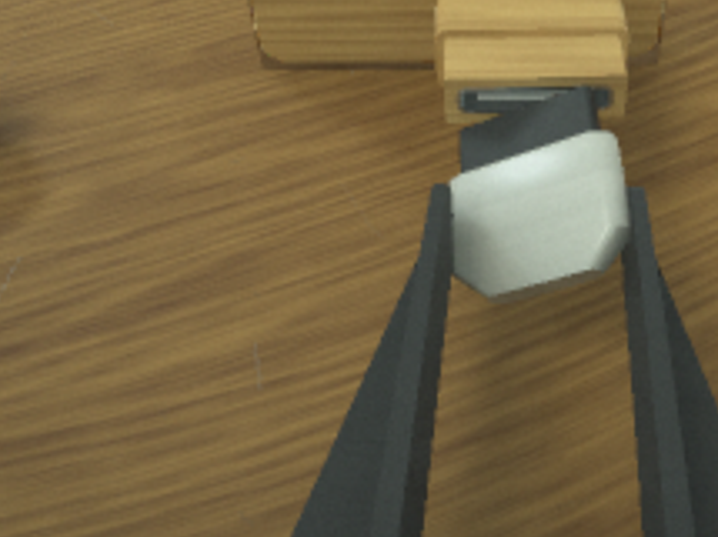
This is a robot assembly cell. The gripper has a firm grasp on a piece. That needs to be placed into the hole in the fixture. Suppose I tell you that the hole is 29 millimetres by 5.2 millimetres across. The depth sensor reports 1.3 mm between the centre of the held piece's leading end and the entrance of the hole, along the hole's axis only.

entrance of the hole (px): (535, 99)
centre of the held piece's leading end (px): (525, 112)
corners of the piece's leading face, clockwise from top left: (456, 129), (587, 83), (596, 95), (467, 140)
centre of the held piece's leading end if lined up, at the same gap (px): (536, 104)
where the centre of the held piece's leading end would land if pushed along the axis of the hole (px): (525, 108)

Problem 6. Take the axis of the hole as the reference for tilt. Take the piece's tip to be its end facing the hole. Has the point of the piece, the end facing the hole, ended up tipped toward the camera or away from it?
Toward the camera

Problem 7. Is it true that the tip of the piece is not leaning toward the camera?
No

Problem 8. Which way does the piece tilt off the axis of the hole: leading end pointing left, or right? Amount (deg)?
left, 1°

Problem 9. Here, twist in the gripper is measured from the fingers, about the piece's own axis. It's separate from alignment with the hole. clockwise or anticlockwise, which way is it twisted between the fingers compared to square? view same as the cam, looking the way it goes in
anticlockwise

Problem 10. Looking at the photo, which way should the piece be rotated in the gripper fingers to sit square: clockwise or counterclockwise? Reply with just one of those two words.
clockwise

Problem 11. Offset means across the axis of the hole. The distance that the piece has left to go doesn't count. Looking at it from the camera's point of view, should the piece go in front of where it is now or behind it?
front

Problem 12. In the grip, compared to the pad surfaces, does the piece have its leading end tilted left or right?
left

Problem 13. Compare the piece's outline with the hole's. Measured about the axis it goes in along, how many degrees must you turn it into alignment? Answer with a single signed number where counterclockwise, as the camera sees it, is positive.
-28 degrees

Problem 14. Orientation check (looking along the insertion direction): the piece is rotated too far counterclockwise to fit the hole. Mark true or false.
True
